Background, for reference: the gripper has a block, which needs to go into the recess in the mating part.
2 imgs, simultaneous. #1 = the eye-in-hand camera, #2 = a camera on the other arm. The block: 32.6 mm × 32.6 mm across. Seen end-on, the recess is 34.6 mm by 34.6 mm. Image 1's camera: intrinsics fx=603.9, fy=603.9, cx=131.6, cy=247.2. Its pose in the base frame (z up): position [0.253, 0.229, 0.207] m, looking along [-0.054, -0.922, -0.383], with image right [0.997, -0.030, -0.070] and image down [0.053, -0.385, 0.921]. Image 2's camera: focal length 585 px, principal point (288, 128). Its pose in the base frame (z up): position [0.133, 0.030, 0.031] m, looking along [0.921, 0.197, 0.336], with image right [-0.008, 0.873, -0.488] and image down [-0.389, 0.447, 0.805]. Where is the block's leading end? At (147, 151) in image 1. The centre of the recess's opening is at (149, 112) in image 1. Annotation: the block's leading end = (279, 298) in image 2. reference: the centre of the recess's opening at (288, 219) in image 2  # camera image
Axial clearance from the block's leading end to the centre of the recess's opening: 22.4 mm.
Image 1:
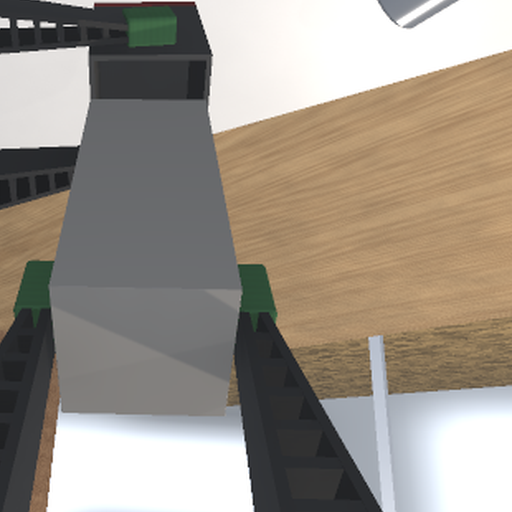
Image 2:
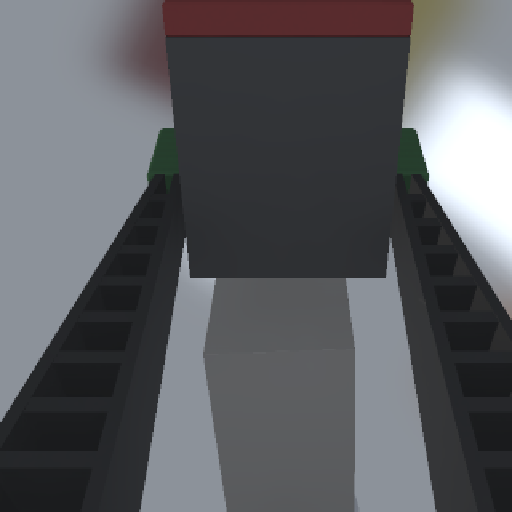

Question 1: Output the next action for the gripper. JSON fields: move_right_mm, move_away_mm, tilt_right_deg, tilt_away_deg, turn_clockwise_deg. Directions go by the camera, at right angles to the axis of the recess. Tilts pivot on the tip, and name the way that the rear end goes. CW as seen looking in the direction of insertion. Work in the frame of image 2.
{"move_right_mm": 2.0, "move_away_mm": 1.5, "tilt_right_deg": -3, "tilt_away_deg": 3, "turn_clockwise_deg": 0}
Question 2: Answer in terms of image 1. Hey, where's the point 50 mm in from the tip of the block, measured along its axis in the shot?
(145, 249)
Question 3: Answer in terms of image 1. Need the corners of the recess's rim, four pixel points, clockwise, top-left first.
(94, 60), (206, 60), (199, 158), (98, 159)
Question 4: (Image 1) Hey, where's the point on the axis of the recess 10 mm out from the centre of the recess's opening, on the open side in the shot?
(150, 126)
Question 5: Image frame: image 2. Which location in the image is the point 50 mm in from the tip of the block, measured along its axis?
(289, 438)
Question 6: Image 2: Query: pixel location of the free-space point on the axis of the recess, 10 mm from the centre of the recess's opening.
(288, 254)
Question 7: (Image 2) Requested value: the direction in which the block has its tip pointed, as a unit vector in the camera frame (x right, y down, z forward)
[-0.05, -0.90, -0.43]
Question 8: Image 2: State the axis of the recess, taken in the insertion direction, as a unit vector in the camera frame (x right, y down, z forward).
[0.00, -0.88, -0.47]
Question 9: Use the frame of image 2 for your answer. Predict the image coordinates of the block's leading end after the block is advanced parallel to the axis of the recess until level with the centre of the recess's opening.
(279, 223)
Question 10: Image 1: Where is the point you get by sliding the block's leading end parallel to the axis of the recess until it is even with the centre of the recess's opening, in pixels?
(144, 118)
